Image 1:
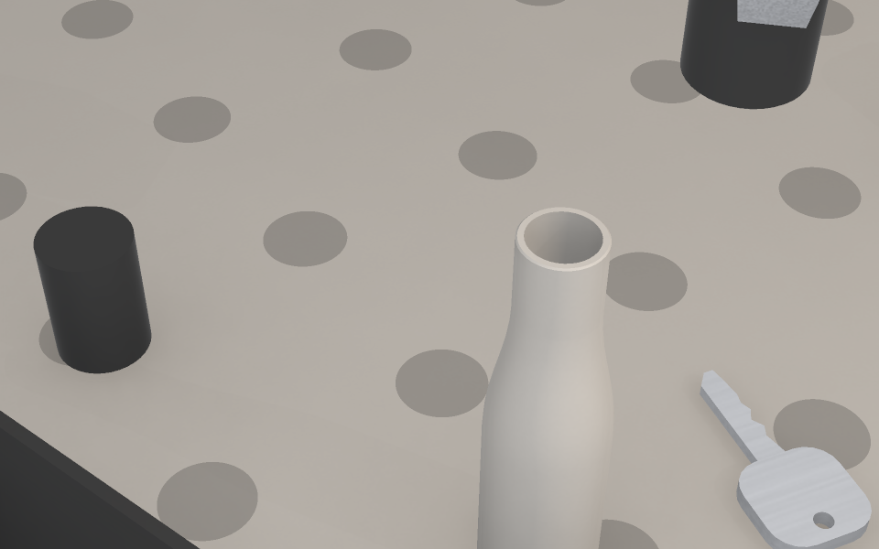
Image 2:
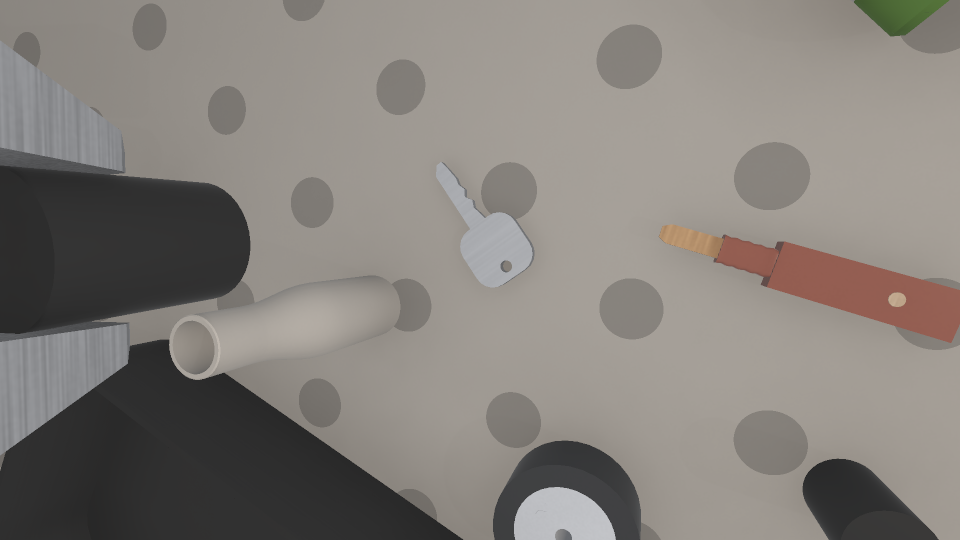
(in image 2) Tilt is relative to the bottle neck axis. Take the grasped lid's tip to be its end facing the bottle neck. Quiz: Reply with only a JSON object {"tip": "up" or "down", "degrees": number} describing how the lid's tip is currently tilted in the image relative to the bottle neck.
{"tip": "up", "degrees": 2}

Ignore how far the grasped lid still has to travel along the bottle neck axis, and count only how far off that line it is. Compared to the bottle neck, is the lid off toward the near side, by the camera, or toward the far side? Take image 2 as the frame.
Toward the near side, 27 mm.

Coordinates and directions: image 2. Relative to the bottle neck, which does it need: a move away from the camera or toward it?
away

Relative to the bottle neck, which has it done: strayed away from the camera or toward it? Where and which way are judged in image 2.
toward

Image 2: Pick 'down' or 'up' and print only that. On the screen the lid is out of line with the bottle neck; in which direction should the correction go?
down

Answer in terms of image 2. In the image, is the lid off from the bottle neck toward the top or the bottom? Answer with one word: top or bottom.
top
